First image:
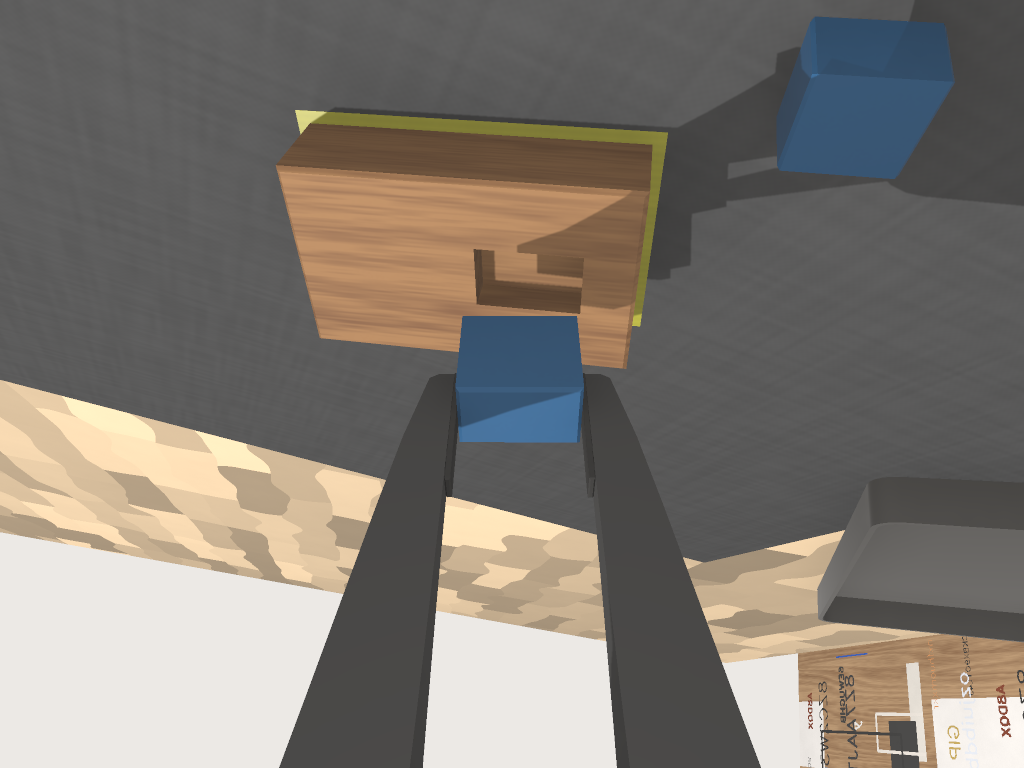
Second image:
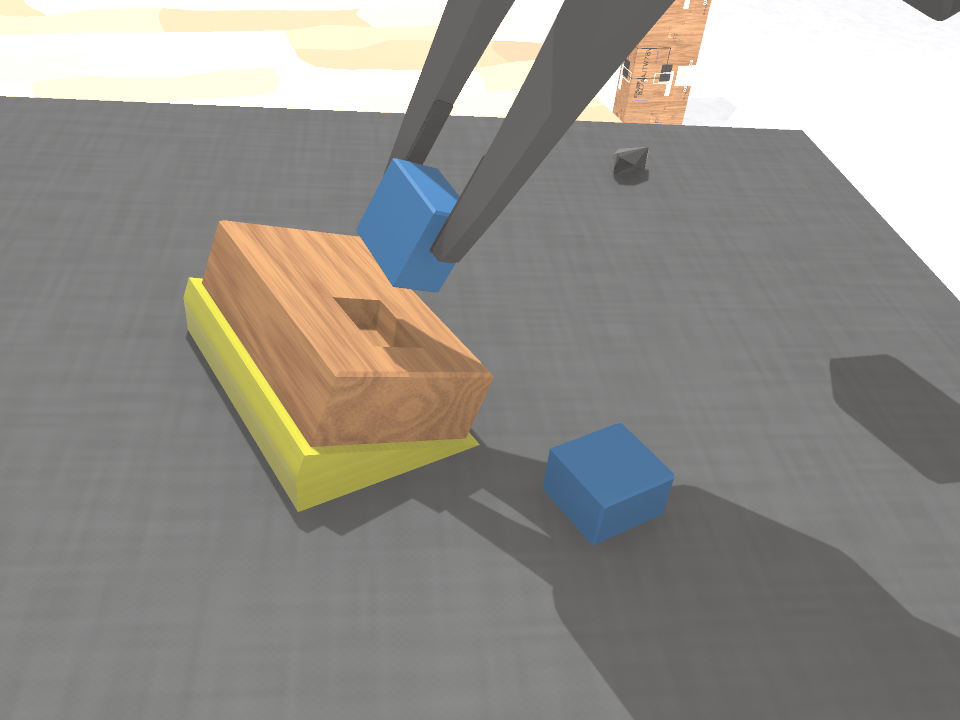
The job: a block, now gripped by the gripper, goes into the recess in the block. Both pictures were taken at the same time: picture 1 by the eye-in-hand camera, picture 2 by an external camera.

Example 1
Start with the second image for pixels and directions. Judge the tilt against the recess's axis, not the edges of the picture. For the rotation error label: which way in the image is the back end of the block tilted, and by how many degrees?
Right, 8°
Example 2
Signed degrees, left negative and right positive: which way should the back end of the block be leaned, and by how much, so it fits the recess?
-8°
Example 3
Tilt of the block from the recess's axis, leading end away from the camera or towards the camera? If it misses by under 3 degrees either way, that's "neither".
Away
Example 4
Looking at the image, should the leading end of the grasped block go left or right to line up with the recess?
Right
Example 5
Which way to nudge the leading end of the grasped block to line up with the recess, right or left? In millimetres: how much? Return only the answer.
Right, 0.9 mm
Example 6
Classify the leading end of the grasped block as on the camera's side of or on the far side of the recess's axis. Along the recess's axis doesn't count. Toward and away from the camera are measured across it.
Camera's side
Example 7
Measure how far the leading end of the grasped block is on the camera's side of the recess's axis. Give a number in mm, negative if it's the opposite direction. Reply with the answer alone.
+1.8
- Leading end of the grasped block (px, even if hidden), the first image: [519, 341]
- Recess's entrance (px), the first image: [528, 282]
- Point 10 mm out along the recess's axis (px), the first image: [521, 310]
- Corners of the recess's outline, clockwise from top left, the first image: [473, 249], [584, 258], [580, 314], [476, 304]
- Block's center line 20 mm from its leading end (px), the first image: [519, 408]
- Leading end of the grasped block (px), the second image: [395, 262]
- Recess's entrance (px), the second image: [377, 322]
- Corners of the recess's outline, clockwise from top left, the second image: [332, 297], [380, 300], [423, 347], [373, 346]
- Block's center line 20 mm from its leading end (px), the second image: [432, 196]
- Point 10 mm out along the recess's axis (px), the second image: [389, 289]
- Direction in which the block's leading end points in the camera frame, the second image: [-0.48, 0.74, 0.47]
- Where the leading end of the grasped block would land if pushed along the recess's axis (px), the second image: [372, 323]
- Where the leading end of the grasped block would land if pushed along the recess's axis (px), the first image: [532, 289]
